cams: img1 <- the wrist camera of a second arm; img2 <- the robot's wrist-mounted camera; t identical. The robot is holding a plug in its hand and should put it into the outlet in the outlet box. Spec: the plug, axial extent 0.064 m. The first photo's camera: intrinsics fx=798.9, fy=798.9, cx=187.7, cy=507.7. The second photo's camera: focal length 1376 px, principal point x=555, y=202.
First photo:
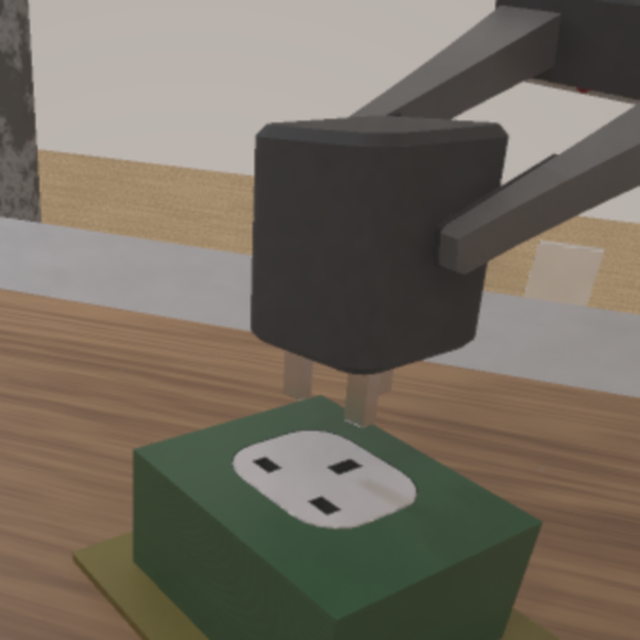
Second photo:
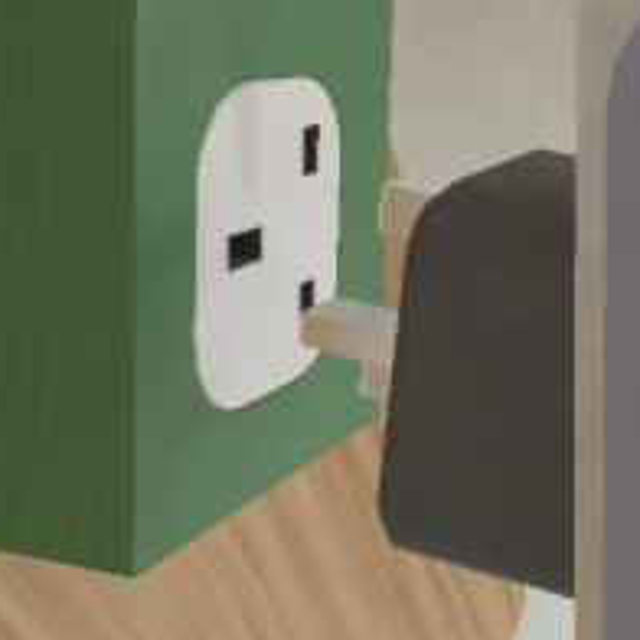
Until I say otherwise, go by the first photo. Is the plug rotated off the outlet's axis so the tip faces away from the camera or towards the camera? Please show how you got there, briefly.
If it were straight, the plug would be seen about 65° from end-on
It's seen about 69° from end-on
Its back end leans 69 - 65 = 4° away from the camera, so its tip points towards the camera
So: Towards
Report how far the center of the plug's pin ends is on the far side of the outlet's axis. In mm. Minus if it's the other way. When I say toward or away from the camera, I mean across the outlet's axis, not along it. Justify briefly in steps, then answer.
The first photo: tip at x=353, y=400, outlet at x=323, y=474
The second photo: tip at x=342, y=304, outlet at x=274, y=239
Let g be the gap along the axis, d the offset away from the first photo's camera, and s the offset to the right in the first photo
s ≈ 4.6 mm
In the first photo it looks 19.7 mm out along the axis: 0.86 g + 0.51 d - 0.01 s = 19.7
In the second photo it looks 6.9 mm across the axis (down is positive): 0.82 d - 0.57 s = 6.9
Solving: g = 16.1 mm, d = 11.6 mm
So: 11.6
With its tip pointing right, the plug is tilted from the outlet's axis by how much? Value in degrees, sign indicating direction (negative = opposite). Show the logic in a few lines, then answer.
Tip at x=353, y=400
50 mm back along its center line: x=373, y=190
If it were straight, that would be at x=389, y=194
The difference has a component of 16.0 px left
At about 4.6 px/mm, that's 16.0 / 4.6 = 3.5 mm
Its back end leans asin(3.5 / 50) = 4° that way, so its tip points right
So: 4
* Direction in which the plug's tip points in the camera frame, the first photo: [0.01, 0.87, 0.49]
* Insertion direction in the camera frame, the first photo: [-0.04, 0.83, 0.56]
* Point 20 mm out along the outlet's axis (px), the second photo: x=412, y=255
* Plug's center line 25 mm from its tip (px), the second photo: x=533, y=349
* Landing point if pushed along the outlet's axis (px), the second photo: x=227, y=288
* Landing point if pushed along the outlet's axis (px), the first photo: x=344, y=455
